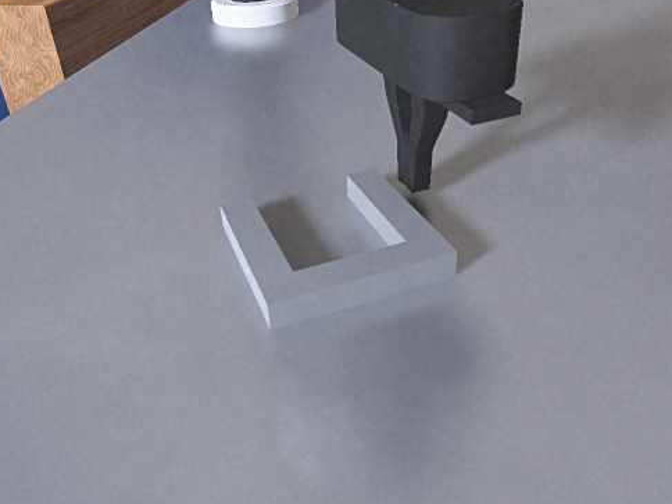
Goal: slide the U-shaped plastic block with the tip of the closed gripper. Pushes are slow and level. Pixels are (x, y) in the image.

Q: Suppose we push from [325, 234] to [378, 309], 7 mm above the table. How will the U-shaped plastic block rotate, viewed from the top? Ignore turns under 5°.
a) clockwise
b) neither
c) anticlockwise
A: b
